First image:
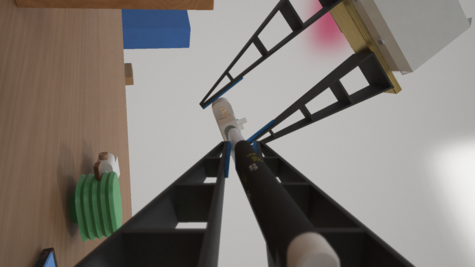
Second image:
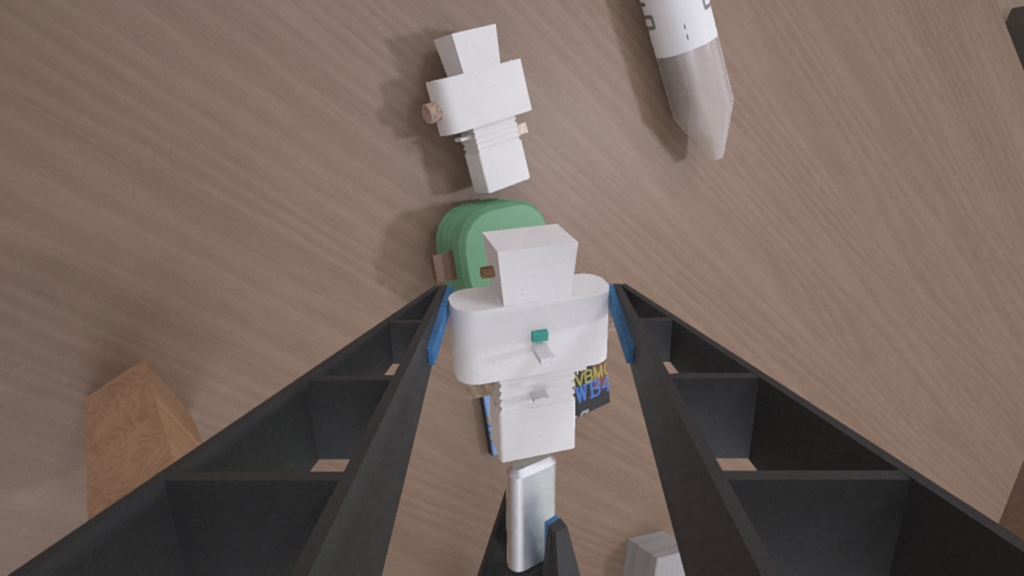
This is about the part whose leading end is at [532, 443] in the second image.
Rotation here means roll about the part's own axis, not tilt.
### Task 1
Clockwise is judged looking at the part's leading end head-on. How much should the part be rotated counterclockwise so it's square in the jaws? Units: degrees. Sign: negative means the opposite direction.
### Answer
17
